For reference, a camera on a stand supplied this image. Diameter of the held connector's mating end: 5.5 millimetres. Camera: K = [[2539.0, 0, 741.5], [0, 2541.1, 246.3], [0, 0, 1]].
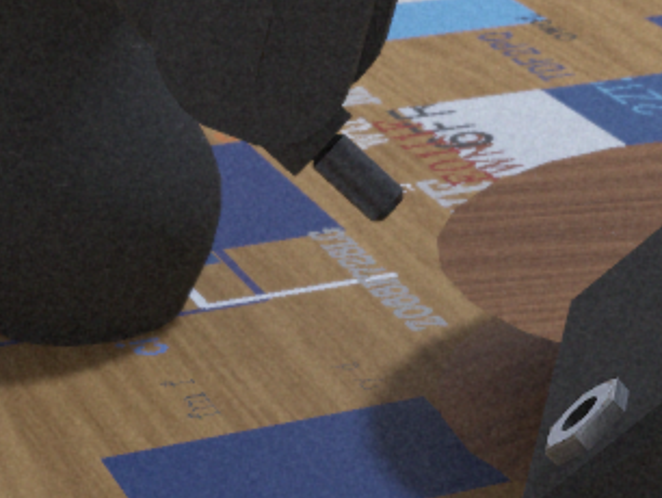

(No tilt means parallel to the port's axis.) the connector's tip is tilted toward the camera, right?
yes
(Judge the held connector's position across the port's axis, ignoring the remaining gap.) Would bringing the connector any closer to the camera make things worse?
No
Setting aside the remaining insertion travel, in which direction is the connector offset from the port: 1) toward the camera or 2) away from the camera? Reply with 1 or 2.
2
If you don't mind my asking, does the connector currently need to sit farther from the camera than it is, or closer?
closer
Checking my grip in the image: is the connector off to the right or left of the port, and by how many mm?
Right, 0.9 mm
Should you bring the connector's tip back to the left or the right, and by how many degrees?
The left, 3°
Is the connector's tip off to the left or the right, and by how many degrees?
The right, 3°
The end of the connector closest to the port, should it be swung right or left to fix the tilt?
It should be swung left.
